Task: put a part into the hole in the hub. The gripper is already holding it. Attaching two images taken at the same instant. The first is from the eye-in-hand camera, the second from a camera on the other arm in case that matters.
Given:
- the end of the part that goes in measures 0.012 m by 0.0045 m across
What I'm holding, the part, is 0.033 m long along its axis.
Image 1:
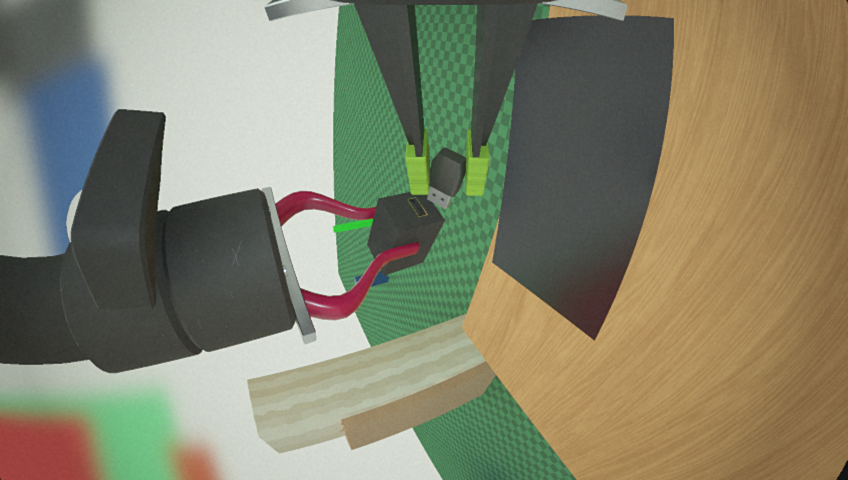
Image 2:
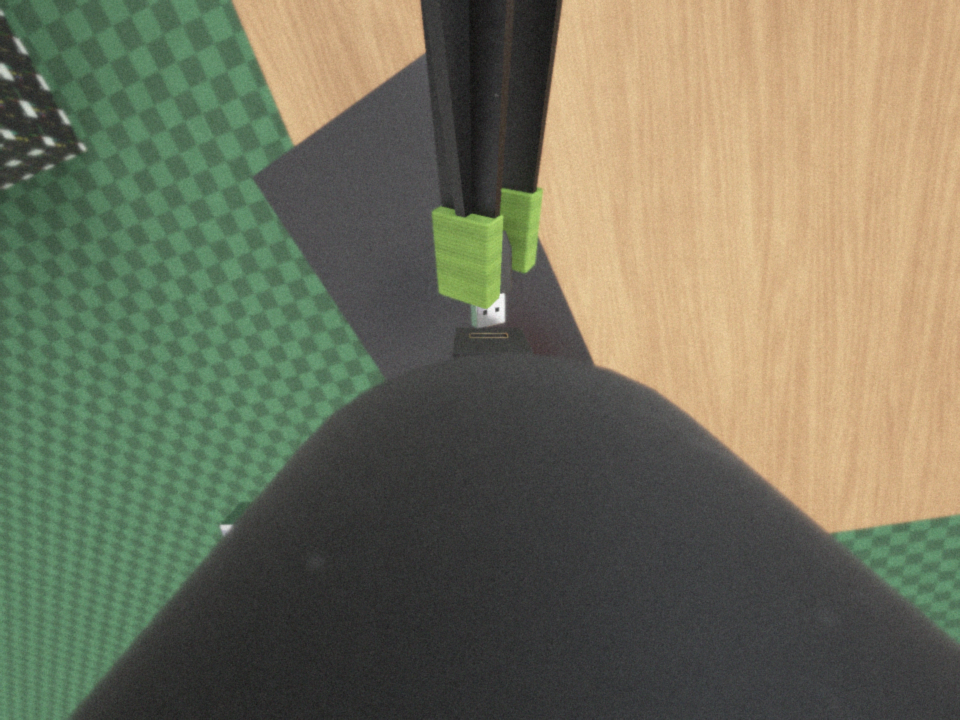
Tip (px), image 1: (437, 202)
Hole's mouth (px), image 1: (417, 206)
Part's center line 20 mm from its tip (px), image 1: (446, 175)
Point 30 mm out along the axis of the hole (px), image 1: (434, 164)
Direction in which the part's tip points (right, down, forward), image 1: [-0.17, 0.61, 0.77]
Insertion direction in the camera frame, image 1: [-0.27, 0.61, 0.74]
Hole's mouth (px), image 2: (488, 335)
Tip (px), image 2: (488, 324)
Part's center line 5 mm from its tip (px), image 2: (488, 311)
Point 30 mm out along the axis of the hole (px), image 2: (489, 243)
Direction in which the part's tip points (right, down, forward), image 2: [0.03, 0.90, 0.43]
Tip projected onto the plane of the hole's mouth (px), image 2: (488, 325)
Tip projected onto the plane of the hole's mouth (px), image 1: (437, 202)

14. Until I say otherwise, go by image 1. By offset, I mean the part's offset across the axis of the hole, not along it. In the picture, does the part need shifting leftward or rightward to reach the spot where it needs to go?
It needs shifting leftward.

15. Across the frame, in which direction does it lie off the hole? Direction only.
right

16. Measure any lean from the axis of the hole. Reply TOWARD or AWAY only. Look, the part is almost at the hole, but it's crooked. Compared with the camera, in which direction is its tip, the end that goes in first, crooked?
AWAY

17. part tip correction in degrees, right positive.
-5

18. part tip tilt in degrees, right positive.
5

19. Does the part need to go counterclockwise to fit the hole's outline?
No

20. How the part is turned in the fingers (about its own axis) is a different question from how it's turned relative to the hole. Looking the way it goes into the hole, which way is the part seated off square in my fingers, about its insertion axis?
Clockwise

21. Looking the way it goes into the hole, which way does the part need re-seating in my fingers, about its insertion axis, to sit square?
Counterclockwise

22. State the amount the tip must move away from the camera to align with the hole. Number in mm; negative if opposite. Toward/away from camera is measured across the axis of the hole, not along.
-9

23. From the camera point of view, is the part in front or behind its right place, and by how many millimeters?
Behind, 9 mm
